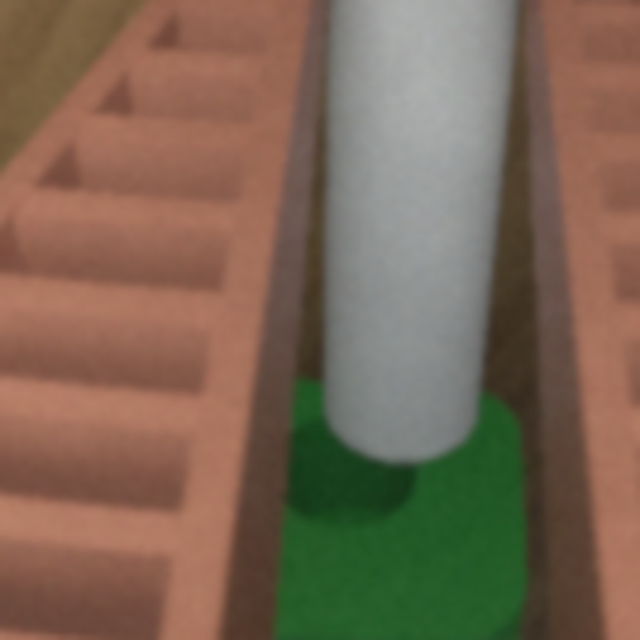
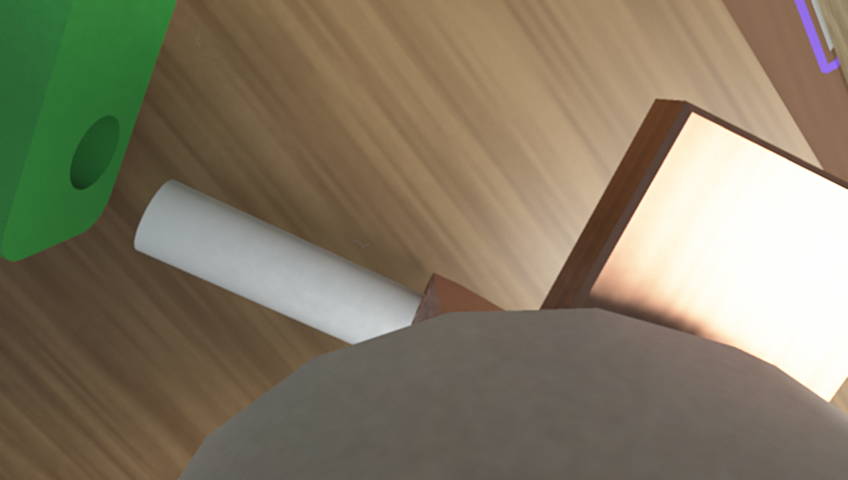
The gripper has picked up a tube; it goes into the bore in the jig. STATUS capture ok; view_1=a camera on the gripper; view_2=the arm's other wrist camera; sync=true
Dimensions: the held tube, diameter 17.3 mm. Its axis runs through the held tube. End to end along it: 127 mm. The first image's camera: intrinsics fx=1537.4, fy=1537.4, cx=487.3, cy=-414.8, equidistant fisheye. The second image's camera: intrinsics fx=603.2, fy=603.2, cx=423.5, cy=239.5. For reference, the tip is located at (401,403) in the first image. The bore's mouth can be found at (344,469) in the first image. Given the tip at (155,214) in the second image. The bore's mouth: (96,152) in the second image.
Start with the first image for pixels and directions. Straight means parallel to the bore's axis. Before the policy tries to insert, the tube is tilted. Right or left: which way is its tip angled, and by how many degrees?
Left, 2 degrees

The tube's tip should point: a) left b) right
b

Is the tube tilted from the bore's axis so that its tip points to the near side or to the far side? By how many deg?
2° to the near side

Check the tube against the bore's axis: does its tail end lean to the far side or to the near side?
far side

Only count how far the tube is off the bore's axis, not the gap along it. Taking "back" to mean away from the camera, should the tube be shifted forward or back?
back

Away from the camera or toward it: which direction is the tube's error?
Toward the camera.
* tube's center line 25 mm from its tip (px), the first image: (409,253)
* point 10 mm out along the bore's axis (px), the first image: (342,423)
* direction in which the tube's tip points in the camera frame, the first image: [-0.07, 0.94, 0.34]
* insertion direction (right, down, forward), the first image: [-0.04, 0.92, 0.38]
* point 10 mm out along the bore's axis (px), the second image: (139,172)
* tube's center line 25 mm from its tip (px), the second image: (261,262)
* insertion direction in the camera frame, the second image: [-0.91, -0.41, -0.10]
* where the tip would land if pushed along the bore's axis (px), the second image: (82,182)
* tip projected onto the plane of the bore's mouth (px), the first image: (400,483)
